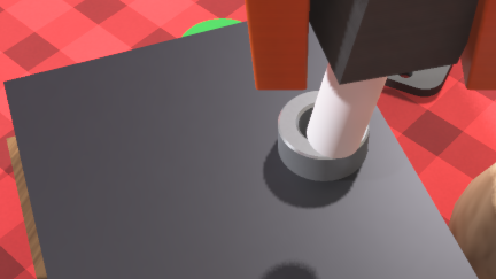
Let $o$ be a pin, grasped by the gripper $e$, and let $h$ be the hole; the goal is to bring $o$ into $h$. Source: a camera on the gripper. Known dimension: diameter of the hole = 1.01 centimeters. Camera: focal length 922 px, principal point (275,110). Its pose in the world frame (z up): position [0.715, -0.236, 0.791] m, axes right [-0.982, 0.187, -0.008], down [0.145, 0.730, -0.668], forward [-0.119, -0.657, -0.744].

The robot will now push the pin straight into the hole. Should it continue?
Not yet. Swing the pin's top 10 degrees to the left and 4 degrees further from the camera, pivoting on its leading end. Shift the pin 0.0019 m to the left and 0.0134 m further from the camera. Then push it straight in.
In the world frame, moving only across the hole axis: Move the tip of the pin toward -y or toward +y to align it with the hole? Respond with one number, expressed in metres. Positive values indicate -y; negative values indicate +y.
0.0134
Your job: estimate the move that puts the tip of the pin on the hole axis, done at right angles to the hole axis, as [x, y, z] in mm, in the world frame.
[-1.7, -13.4, 0.0]
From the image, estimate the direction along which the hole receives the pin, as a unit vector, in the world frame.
[0.00, 0.00, -1.00]
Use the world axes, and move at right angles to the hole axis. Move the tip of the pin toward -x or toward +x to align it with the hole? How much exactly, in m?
-x, 0.0017 m
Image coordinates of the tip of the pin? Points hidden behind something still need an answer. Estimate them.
(333,137)
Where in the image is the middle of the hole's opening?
(323,122)
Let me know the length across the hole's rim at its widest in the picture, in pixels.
51 px
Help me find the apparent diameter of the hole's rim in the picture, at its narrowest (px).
38 px
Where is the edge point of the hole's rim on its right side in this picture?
(349,123)
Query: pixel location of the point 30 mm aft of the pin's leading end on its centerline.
(374,24)
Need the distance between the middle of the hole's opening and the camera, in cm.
18.3 cm
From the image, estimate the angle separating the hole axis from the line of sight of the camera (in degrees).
41 degrees
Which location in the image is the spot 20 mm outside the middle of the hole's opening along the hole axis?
(327,50)
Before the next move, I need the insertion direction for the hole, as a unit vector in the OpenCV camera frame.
[0.01, 0.67, 0.74]
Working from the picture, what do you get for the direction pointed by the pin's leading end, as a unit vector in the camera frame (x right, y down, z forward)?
[-0.16, 0.60, 0.78]
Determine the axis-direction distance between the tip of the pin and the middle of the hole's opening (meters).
0.0114 m
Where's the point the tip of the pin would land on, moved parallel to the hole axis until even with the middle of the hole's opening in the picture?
(330,176)
